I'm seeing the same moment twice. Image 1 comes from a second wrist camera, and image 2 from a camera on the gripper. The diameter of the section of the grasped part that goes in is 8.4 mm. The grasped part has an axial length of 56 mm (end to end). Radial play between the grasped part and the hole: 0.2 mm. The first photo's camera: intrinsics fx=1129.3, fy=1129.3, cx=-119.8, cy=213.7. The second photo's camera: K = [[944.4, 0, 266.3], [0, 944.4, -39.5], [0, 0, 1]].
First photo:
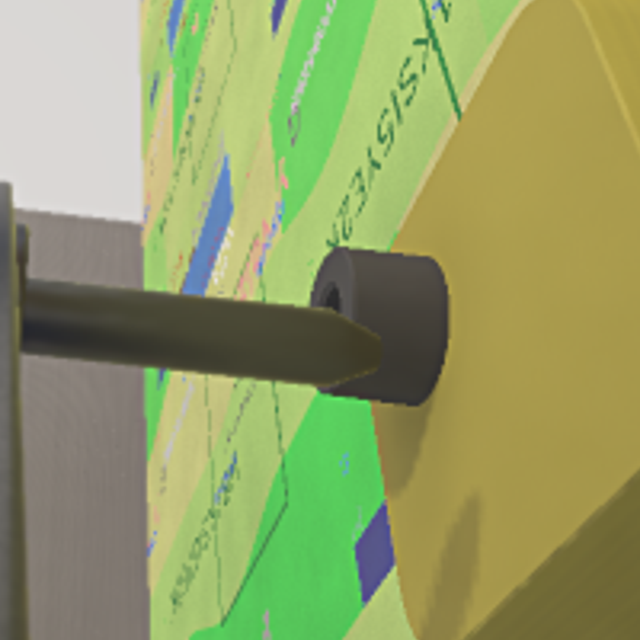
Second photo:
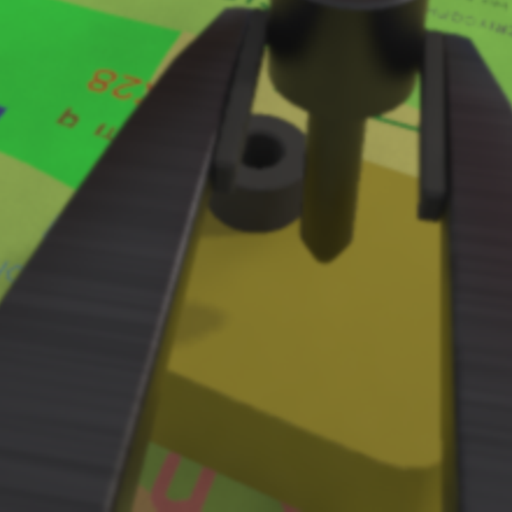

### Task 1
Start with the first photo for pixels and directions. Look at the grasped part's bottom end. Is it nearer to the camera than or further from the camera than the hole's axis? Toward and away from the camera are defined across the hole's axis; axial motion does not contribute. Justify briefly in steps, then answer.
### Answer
The first photo: tip at (375, 353), hole at (327, 319)
The second photo: tip at (324, 254), hole at (258, 148)
Let g be the gap along the axis, d the offset away from the first photo's camera, and s the offset downward in the first photo
s ≈ 3.1 mm
In the first photo it looks -5.0 mm out along the axis: 0.96 g + 0.29 d = -5.0
In the second photo it looks 11.1 mm across the axis (right is positive): -0.52 d - 0.86 s = 11.1
Solving: g = 2.8 mm, d = -26.5 mm
=> Nearer
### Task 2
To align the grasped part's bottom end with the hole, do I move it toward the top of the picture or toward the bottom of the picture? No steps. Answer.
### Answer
Up
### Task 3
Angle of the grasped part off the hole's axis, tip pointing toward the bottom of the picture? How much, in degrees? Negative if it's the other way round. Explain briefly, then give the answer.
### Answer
Tip at (375, 353)
30 mm back along its center line: (87, 322)
If it were straight, that would be at (88, 317)
The difference has a component of 5.0 px toward the bottom of the picture
At about 9.33 px/mm, that's 5.0 / 9.33 = 0.5 mm
Its tail end leans asin(0.5 / 30) = 1° that way, so its tip points toward the top of the picture
=> -1
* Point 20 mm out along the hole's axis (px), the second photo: (264, 62)
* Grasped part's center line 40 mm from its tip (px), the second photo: (343, 54)
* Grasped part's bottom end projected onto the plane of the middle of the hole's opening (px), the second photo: (322, 265)
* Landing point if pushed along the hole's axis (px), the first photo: (403, 356)
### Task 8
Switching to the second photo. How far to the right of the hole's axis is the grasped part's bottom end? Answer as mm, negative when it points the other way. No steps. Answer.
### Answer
12.3
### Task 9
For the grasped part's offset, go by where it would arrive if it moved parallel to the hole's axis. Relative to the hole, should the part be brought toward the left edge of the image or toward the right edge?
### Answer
It should be brought toward the left edge.
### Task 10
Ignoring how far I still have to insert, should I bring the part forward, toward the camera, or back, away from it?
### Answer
I should bring it back.
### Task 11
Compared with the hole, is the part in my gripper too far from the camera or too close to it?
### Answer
It's too close to the camera.
